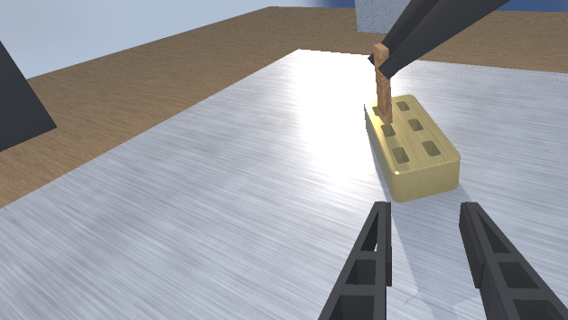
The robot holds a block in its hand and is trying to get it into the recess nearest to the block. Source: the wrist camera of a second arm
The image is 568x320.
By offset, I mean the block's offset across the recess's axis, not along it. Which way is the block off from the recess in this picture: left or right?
left
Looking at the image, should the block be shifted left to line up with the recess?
No
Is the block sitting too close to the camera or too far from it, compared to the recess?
Too far
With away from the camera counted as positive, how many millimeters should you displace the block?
-6.7 mm
